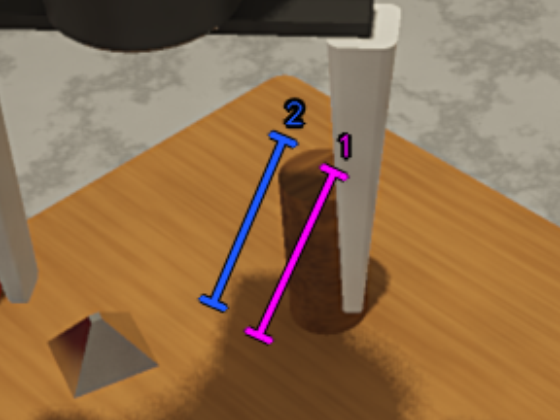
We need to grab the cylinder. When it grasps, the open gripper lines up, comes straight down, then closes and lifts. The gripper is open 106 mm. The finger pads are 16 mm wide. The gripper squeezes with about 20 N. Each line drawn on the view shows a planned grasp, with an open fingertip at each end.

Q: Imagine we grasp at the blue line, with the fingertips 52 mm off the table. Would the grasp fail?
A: Yes
